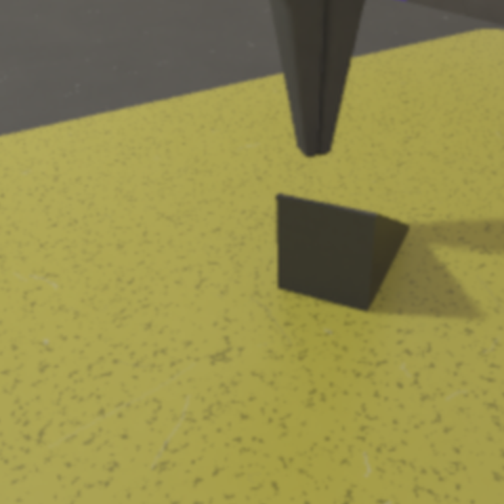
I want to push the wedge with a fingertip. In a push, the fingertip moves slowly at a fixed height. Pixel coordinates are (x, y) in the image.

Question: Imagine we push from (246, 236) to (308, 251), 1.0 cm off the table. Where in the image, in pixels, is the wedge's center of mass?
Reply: (342, 239)

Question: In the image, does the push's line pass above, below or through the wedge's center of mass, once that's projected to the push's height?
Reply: Below it

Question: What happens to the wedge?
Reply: It slides, and turns counterclockwise by about 20° (seen from above).
